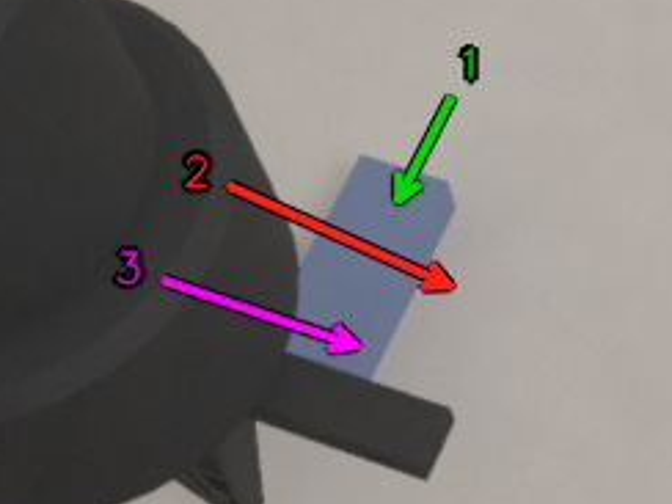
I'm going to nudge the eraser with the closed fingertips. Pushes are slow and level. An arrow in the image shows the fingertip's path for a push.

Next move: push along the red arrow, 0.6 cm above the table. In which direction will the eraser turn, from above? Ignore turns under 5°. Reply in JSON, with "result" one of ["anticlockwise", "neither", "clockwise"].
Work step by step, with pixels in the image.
The push goes from (230, 186) to (448, 285).
In the image, it goes mostly right.
The center of mass is at (356, 281).
The push's line passes above the center of mass.
Pushing right, above the center of mass, turns it clockwise.
Answer: {"result": "clockwise"}
